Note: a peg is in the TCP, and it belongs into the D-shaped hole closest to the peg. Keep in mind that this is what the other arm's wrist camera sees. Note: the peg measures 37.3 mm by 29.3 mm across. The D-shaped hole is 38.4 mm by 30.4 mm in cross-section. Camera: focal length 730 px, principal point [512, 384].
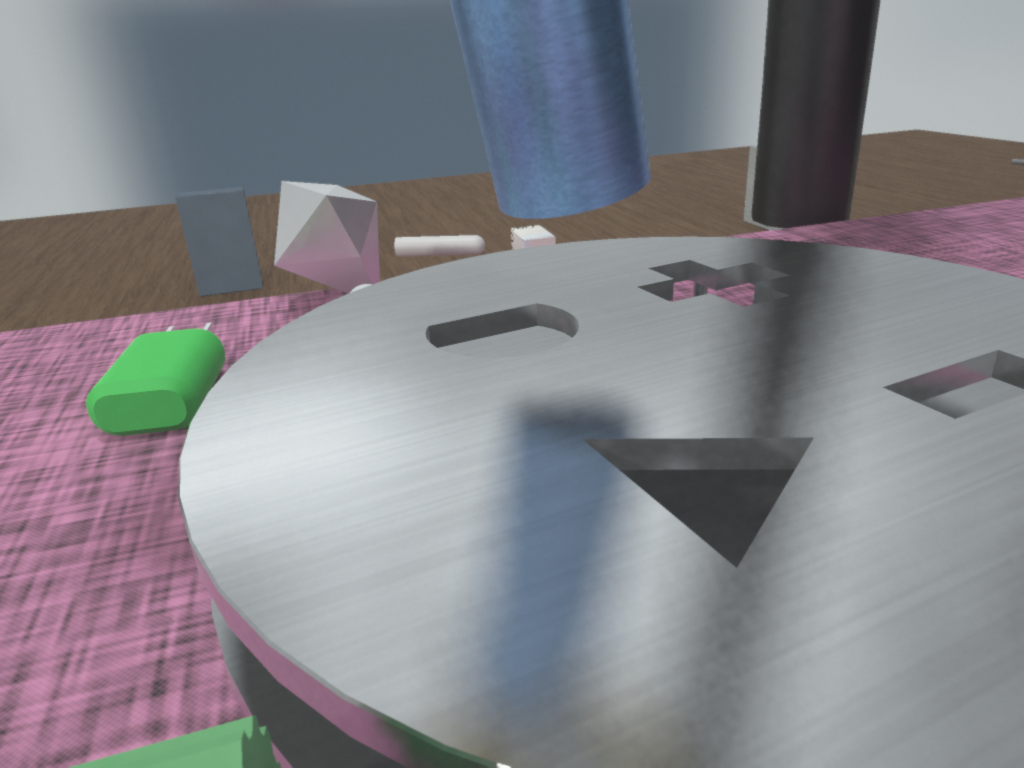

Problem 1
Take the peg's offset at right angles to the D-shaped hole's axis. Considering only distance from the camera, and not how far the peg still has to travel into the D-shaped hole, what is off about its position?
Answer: It is too far from the camera
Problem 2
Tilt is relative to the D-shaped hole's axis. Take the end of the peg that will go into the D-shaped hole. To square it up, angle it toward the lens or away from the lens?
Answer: Toward the lens
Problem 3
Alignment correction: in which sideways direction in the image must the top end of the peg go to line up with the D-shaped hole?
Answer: Right
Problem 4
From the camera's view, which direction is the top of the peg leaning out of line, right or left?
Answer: Left
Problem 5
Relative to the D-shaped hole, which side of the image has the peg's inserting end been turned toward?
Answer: Right
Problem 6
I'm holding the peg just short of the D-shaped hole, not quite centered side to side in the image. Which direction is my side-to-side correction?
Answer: Leftward.
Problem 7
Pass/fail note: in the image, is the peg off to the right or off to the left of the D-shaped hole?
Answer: Off to the right
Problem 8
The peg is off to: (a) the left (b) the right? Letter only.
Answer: b
